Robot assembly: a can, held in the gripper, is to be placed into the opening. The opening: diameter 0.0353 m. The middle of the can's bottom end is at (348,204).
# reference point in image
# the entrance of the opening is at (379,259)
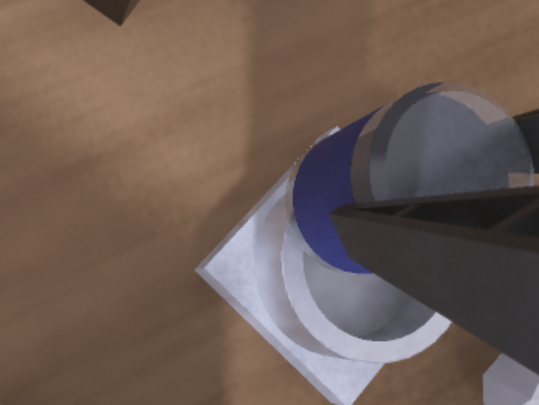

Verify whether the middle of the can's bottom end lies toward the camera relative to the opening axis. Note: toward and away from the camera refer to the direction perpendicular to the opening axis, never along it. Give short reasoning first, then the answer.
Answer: Leading end at (348,204), opening at (379,259)
Gap along the axis ≈ 0.1 mm
Pushed straight in, it lands at (348,205)
Its miss has a component of 18.3 px toward the camera
Scale that way ≈ 4.23 px/mm
Offset = 18.3 / 4.23 = 4.3 mm
Final answer: Yes

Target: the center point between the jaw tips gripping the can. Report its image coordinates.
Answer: (422,187)

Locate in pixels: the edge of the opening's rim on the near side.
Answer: (304,276)

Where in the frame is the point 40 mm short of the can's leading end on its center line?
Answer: (434,178)

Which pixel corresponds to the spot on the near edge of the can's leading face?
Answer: (292,216)

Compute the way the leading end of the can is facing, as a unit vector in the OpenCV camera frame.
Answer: [-0.31, 0.13, 0.94]

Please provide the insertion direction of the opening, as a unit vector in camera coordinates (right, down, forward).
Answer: [-0.31, 0.13, 0.94]

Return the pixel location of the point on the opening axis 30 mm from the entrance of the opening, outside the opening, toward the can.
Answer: (444,251)

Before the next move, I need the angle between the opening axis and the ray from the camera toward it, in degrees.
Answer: 24°

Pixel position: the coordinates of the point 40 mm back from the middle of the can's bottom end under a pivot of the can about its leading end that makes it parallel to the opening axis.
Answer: (434,178)

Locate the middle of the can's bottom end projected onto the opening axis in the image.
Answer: (379,259)
